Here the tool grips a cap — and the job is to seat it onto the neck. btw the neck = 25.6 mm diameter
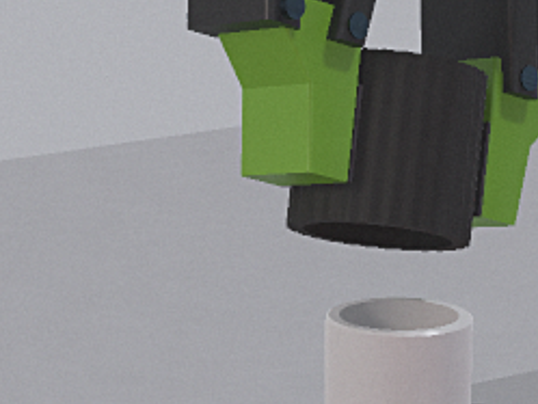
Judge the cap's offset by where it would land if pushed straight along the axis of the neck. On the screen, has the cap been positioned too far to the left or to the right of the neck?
It has been positioned too far to the left.
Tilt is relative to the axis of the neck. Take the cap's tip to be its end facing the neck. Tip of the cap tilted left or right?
Left
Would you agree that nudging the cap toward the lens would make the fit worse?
No
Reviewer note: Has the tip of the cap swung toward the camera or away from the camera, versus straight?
The tip has swung 21° toward the camera.
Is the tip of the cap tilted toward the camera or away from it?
toward
